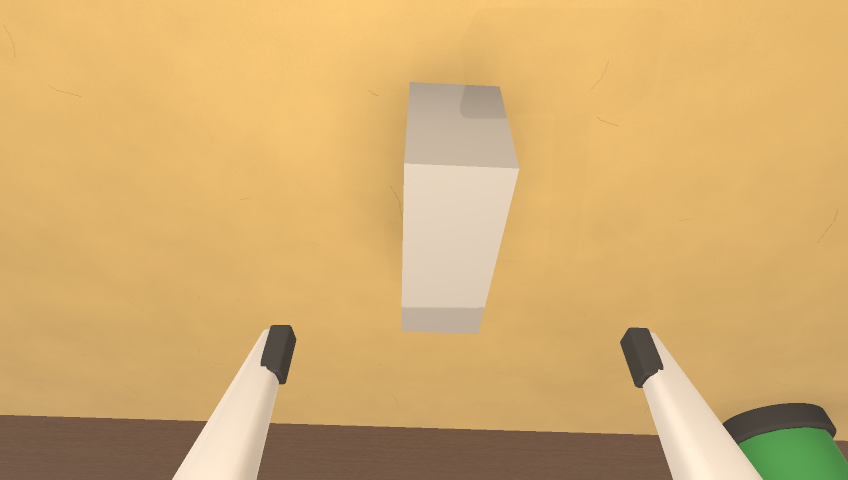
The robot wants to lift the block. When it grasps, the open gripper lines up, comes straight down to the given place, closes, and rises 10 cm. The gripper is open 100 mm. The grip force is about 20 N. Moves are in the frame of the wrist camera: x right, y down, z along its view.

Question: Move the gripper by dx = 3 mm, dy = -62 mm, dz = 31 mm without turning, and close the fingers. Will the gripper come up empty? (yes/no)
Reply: no
